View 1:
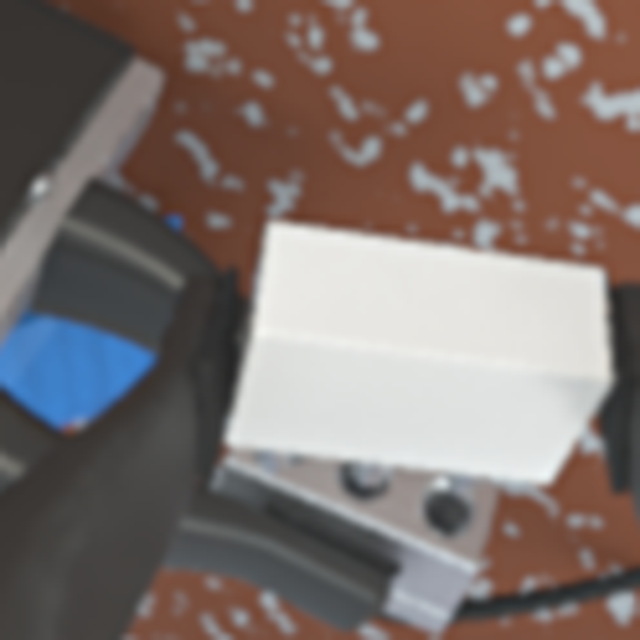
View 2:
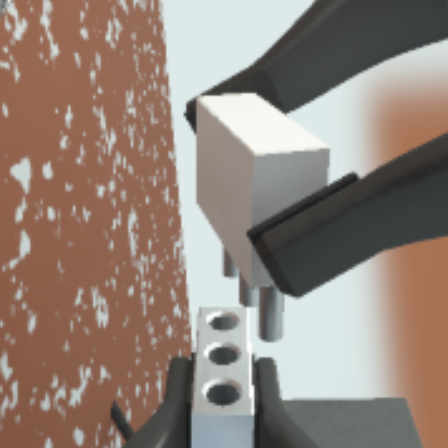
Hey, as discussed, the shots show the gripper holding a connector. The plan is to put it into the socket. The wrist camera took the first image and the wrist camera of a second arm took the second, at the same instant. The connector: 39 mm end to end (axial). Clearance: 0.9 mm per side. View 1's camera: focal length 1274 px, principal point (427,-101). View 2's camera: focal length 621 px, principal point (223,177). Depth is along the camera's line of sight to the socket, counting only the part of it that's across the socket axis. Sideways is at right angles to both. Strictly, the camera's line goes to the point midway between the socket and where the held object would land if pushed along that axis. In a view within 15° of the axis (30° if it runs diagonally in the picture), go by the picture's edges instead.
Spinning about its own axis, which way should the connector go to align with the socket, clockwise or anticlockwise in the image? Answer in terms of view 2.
It should go clockwise.

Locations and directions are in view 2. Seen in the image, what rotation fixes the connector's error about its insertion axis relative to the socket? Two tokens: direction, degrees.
clockwise 17

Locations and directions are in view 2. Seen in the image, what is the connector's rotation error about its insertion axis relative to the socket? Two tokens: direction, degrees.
anticlockwise 17

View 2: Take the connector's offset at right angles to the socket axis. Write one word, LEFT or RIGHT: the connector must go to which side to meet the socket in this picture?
LEFT

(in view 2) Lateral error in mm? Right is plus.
5.5 mm

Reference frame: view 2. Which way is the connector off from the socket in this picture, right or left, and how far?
Right, 5.5 mm
